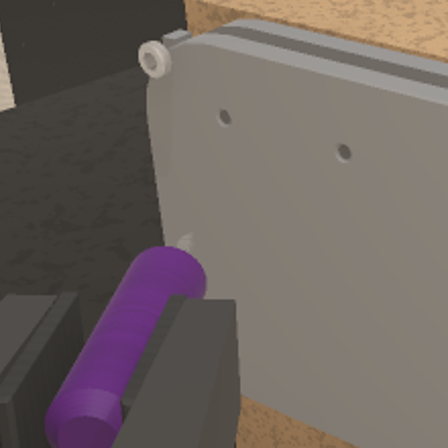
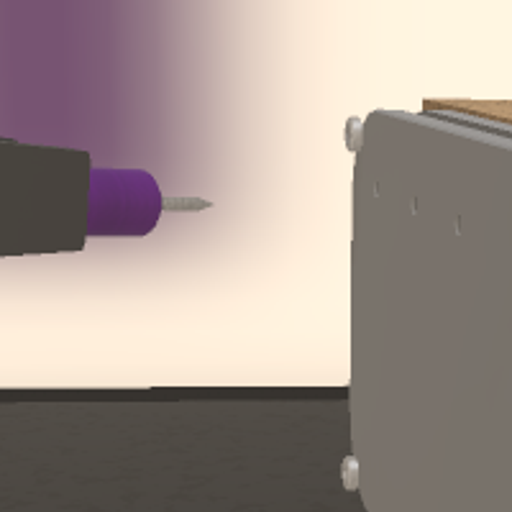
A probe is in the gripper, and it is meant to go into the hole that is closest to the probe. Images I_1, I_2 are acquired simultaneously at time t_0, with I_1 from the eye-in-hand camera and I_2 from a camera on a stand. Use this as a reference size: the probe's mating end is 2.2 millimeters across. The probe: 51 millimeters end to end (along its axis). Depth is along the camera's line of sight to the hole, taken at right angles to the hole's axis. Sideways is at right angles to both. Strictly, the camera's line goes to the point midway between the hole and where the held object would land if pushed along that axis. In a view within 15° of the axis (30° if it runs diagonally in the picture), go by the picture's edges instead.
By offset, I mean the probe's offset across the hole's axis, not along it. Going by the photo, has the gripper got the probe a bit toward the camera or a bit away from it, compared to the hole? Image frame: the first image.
A bit away from the camera, 2 mm.
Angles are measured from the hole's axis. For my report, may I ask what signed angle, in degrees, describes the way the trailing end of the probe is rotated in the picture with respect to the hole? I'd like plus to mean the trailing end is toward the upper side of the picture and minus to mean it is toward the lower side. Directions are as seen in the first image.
-15°
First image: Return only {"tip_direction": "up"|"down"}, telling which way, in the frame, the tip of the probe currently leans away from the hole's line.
{"tip_direction": "up"}
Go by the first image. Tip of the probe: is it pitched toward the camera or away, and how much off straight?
Away, 30°
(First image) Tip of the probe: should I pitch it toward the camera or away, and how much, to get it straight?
Toward, 30°
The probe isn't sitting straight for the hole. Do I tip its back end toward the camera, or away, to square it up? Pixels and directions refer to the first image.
Away
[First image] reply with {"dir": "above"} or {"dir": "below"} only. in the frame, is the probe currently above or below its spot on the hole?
{"dir": "above"}
